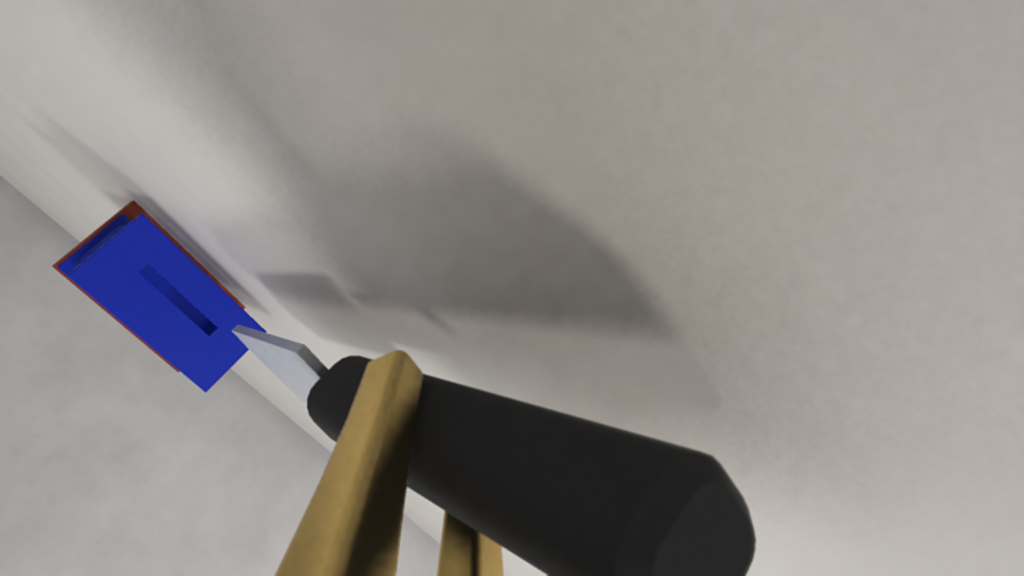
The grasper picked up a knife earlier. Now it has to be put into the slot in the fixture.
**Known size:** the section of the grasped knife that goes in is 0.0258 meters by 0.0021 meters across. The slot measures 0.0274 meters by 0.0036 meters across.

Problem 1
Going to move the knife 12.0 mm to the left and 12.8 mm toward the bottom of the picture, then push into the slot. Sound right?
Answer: No. That move goes the wrong way. Swing the knife's tail end 4° to the right and 4° toward the bottom of the picture, pivoting on its tip. Twist it 3° anticlockwise, as seen from its tail end. Move the knife 12.0 mm to the left and 12.8 mm toward the top of the picture. Then guide it straight in.
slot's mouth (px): (179, 301)
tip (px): (263, 360)
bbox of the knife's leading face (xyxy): [249, 347, 276, 373]
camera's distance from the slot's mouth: 22.5 cm
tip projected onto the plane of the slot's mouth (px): (224, 339)
